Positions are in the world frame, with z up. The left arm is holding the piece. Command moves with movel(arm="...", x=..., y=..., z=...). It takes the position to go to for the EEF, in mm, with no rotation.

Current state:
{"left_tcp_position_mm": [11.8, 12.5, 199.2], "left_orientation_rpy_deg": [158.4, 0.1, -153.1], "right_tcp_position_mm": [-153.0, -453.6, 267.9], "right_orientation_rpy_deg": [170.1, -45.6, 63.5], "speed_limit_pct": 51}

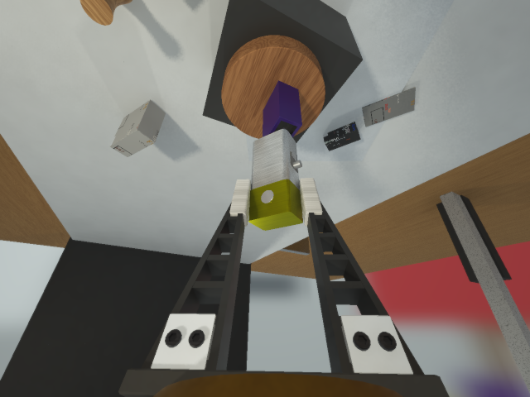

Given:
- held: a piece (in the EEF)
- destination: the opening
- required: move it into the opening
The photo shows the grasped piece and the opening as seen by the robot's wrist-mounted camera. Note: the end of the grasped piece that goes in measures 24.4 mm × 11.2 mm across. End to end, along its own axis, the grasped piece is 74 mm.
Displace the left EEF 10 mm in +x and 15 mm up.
movel(arm="left", x=21.8, y=12.5, z=214.2)
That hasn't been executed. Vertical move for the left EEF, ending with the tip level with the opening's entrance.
movel(arm="left", x=11.8, y=12.5, z=195.4)
